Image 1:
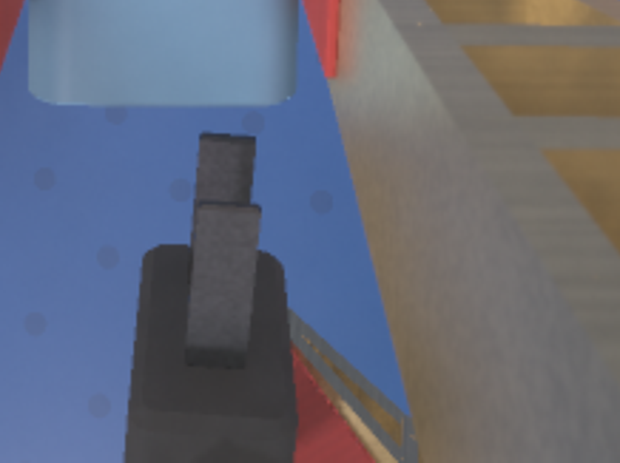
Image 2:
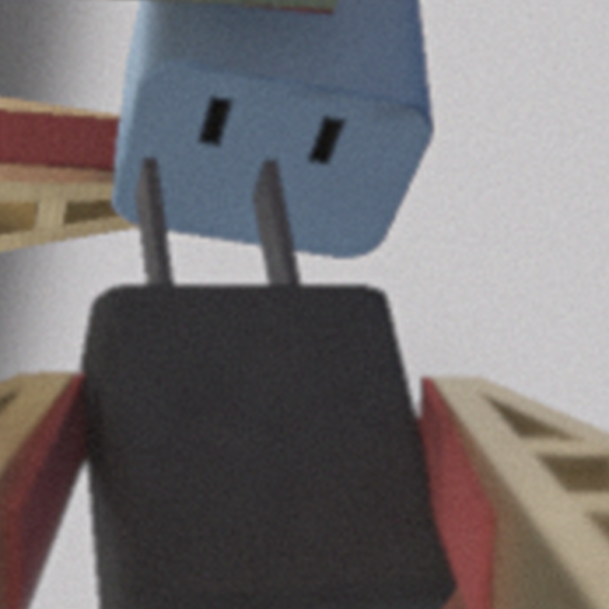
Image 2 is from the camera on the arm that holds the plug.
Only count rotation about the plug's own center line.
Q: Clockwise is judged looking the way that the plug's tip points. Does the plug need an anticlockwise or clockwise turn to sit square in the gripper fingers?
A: Anticlockwise

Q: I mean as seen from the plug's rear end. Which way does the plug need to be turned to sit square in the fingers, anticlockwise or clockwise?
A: Anticlockwise

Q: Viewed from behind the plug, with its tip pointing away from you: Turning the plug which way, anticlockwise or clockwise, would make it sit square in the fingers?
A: Anticlockwise
